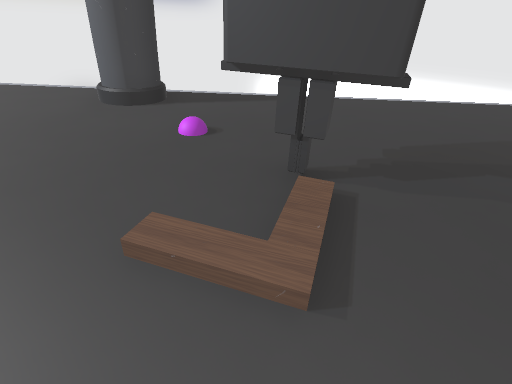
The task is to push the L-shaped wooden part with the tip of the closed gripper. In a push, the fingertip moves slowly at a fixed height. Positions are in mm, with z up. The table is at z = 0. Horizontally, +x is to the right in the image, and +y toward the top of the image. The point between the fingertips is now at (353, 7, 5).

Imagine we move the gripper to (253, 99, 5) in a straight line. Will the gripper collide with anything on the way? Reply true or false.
true
